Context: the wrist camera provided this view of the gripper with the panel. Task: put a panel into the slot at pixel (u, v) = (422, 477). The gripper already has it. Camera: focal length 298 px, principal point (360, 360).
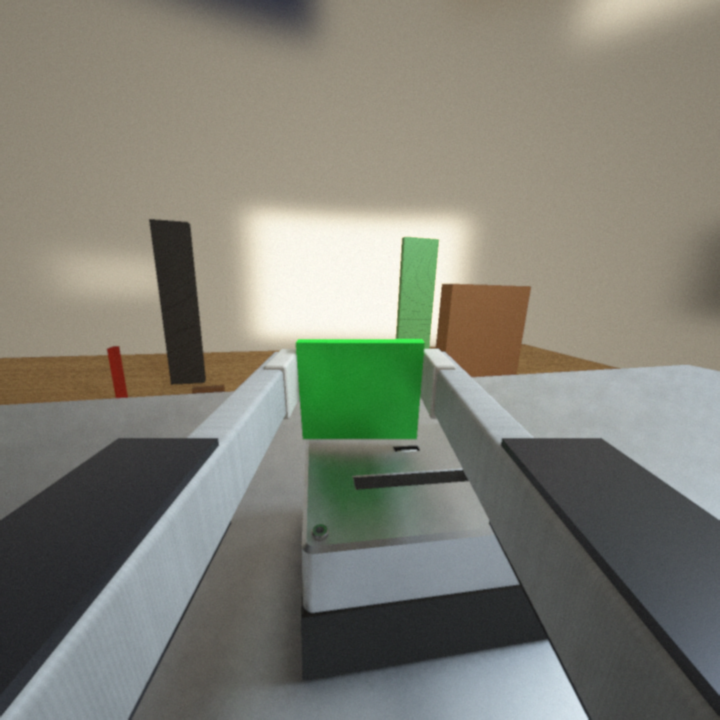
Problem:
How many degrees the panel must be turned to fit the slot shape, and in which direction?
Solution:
9° counterclockwise

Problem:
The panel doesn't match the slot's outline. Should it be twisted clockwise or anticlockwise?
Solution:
anticlockwise

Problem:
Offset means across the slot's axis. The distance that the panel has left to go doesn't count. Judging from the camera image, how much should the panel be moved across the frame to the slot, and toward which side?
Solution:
28.4 mm toward the right

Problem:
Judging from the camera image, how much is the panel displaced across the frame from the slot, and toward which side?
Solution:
28.4 mm toward the left

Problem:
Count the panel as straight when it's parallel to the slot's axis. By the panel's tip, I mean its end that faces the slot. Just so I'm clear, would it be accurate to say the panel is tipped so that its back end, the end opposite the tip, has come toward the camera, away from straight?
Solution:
Yes

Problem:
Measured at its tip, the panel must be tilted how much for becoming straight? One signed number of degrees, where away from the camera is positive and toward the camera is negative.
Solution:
-6°

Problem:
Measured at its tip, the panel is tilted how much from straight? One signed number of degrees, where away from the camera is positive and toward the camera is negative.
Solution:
+6°

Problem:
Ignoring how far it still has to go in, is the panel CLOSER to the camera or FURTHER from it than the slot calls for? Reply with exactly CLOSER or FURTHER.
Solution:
FURTHER
